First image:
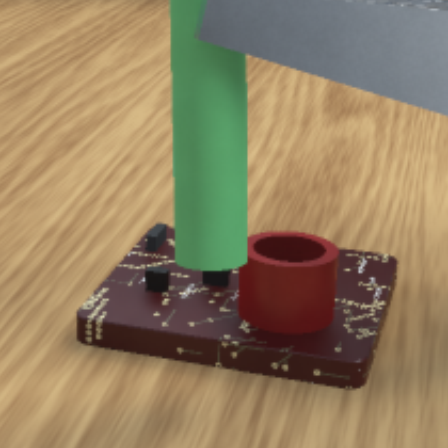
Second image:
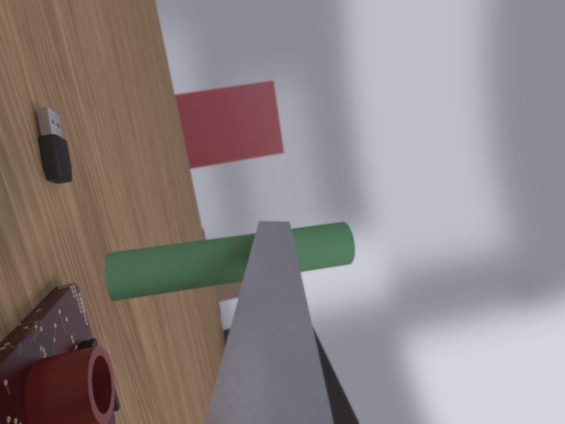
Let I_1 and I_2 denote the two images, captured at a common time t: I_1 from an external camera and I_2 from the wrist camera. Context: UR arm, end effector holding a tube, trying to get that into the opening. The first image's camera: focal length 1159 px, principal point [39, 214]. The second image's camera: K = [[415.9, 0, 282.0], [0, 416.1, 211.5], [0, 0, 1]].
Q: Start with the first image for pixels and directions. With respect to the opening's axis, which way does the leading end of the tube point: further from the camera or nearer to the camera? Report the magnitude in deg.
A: 5° nearer
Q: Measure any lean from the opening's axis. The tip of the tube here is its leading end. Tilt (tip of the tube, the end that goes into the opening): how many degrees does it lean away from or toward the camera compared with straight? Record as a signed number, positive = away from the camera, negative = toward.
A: -5°
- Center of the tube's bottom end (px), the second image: [110, 276]
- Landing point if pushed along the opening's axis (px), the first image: [210, 288]
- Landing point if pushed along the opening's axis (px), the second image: [88, 281]
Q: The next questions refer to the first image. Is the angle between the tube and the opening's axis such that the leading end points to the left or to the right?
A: Right
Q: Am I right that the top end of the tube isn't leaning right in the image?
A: Yes
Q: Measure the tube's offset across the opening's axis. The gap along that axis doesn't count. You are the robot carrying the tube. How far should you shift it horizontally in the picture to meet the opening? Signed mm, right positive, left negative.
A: +17 mm
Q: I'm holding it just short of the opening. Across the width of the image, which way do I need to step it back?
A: To the right.
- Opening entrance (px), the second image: [102, 383]
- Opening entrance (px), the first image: [289, 248]
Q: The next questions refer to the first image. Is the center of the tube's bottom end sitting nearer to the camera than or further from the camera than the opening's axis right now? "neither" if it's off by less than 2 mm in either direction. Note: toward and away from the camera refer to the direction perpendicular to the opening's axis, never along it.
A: Nearer
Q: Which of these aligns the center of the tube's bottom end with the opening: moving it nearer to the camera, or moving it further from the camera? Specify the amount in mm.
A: 27 mm further
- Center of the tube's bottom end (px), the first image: [211, 260]
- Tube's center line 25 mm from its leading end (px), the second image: [190, 265]
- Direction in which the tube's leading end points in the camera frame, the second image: [-0.97, 0.12, -0.21]
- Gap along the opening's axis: 7 mm
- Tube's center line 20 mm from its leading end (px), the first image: [210, 170]
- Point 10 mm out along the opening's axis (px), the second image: [135, 376]
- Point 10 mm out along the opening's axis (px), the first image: [291, 208]
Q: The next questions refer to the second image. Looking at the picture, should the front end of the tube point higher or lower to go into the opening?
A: lower
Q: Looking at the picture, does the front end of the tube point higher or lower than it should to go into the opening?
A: higher
